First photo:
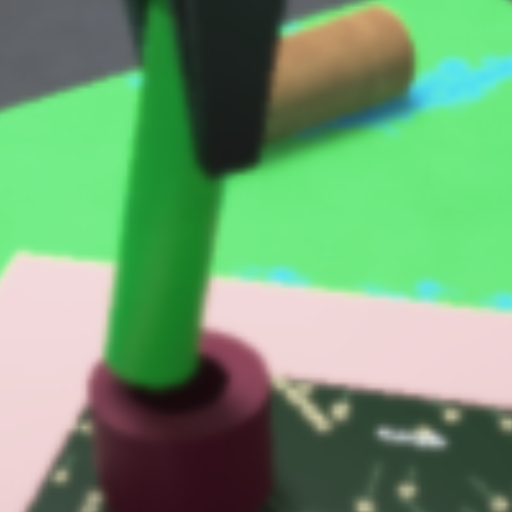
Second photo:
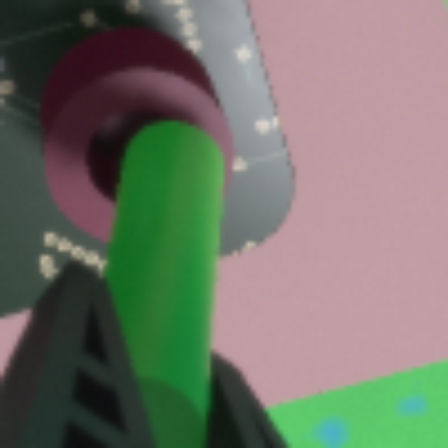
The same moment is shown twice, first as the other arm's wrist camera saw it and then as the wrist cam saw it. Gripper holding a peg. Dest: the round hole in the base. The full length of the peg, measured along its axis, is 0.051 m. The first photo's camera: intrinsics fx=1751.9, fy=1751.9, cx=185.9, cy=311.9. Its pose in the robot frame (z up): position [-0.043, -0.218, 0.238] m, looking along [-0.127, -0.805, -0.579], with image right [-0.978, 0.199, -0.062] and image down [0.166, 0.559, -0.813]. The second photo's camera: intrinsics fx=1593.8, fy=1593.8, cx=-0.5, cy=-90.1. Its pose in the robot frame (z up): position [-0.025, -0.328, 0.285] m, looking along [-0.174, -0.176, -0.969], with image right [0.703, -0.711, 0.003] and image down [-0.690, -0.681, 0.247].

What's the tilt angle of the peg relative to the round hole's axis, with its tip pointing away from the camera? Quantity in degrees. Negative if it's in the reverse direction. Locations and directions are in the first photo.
0.9

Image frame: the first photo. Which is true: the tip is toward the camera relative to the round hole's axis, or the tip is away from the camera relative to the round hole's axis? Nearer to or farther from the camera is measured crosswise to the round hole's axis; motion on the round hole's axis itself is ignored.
Away

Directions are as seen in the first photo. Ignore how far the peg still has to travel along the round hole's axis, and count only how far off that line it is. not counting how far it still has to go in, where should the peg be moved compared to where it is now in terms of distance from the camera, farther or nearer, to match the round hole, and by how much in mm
nearer, 2.2 mm

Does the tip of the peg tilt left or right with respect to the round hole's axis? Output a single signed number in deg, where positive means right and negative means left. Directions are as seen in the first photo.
-11.4

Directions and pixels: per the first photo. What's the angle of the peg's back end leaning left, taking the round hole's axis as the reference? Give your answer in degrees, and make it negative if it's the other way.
-11.4
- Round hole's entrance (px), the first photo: (178, 381)
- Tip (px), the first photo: (149, 356)
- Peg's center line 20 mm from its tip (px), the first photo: (169, 229)
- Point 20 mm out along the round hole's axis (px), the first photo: (167, 255)
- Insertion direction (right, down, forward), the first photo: [0.06, 0.81, 0.58]
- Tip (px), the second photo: (173, 165)
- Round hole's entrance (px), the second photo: (139, 159)
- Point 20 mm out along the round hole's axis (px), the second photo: (154, 228)
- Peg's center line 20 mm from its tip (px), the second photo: (162, 252)
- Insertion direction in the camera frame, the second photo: [0.00, -0.25, 0.97]
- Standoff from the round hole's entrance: 3.0 mm
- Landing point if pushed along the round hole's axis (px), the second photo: (171, 156)
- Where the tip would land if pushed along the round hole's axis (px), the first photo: (151, 374)
